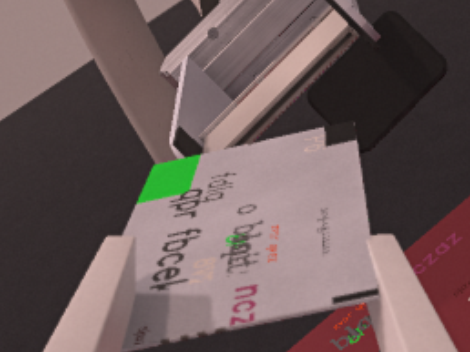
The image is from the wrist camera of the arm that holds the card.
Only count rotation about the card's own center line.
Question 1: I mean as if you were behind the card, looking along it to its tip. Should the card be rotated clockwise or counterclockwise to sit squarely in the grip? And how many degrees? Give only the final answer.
14.1° clockwise

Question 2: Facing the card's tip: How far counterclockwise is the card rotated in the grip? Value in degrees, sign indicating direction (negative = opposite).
-14.1

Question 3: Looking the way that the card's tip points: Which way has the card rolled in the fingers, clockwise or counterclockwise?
counterclockwise
